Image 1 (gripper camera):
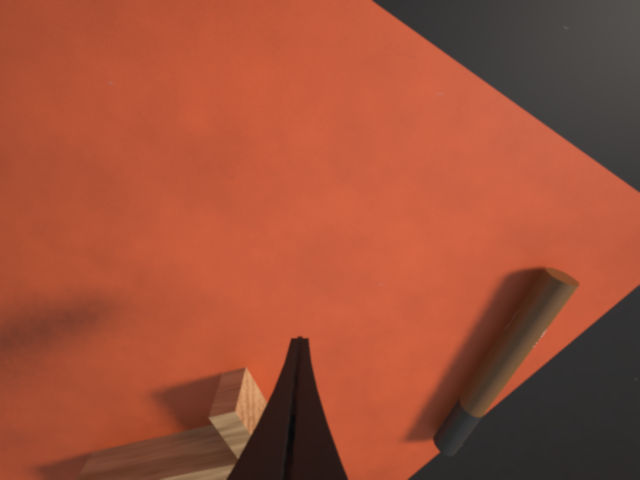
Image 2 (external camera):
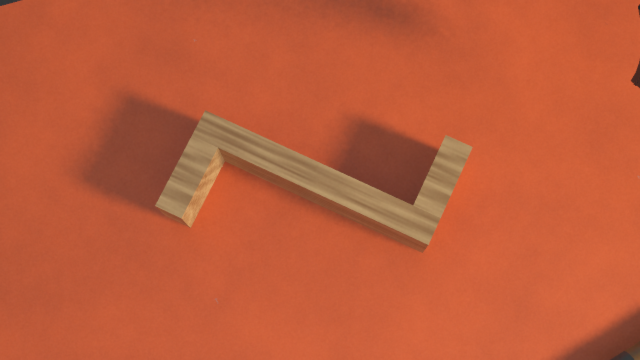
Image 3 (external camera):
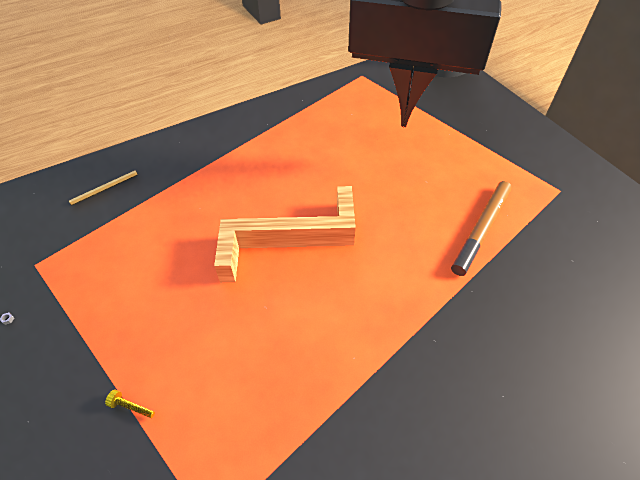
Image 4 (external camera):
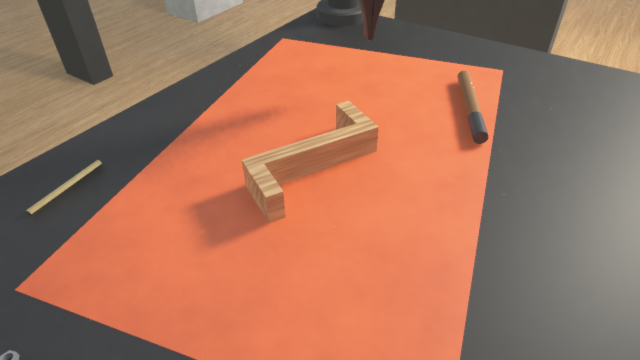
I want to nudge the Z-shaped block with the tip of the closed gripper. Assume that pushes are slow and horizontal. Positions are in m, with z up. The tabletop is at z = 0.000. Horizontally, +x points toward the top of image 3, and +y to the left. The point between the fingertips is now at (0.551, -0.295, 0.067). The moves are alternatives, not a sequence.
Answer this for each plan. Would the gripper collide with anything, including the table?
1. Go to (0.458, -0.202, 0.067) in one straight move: No
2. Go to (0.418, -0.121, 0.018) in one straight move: Yes
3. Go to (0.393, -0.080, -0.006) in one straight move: Yes
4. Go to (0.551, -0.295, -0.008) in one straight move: Yes
